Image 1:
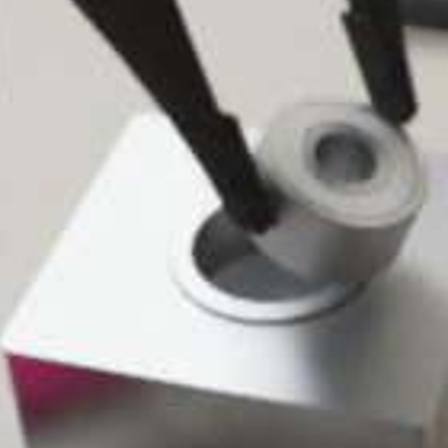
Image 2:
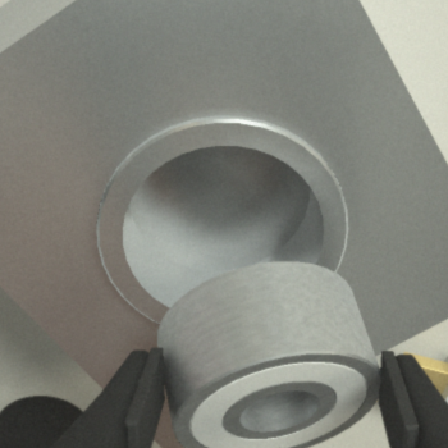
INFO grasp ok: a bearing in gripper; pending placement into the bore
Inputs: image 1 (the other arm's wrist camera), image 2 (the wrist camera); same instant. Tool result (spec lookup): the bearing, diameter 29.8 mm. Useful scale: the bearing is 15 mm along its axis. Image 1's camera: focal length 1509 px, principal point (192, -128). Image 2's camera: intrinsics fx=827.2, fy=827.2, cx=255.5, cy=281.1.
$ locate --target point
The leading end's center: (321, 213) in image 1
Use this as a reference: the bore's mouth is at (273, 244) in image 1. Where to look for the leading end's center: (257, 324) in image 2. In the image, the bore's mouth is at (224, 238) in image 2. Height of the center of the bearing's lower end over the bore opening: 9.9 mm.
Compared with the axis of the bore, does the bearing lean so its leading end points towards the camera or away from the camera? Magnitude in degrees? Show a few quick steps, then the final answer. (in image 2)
Leading end at (257, 324)
10 mm back along its center line: (272, 382)
If it were straight, that would be at (263, 367)
The difference has a component of 19.4 px away from the camera
At about 5.5 px/mm, that's 19.4 / 5.5 = 3.5 mm
Its back end leans asin(3.5 / 10) = 20° that way, so its leading end points towards the camera
Answer: Towards, 20°

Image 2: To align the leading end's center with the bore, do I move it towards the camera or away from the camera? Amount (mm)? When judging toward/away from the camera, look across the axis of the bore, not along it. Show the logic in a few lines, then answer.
Image 2: leading end at (257, 324), bore at (224, 238)
Image 1: leading end at (321, 213), bore at (273, 244)
Let g be the gap along the axis, d the offset away from image 2's camera, and s the offset to the right in image 2
s ≈ 3.3 mm
In image 2 it looks 13.2 mm out along the axis: 0.51 g + 0.86 d - 0.02 s = 13.2
In image 1 it looks 4.5 mm out along the axis: 0.76 g - 0.47 d + 0.45 s = 4.5
Solving: g = 9.9 mm, d = 9.6 mm
Answer: Towards, 9.6 mm

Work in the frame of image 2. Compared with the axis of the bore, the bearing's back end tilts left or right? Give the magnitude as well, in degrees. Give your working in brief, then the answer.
Leading end at (257, 324)
10 mm back along its center line: (272, 382)
If it were straight, that would be at (263, 367)
The difference has a component of 7.6 px right
At about 7.16 px/mm, that's 7.6 / 7.16 = 1.1 mm
Its back end leans asin(1.1 / 10) = 6° that way, so its leading end points left
Answer: Right, 6°
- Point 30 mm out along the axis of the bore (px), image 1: (259, 108)
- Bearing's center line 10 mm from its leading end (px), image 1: (337, 175)
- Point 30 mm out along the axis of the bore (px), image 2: (236, 363)
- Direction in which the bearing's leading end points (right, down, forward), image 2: [-0.22, -0.79, 0.58]
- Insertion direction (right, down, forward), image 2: [-0.08, -0.55, 0.83]
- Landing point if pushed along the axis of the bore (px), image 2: (251, 287)
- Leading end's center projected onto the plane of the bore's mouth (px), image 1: (325, 257)

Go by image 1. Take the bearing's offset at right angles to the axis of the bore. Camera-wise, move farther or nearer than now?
Farther
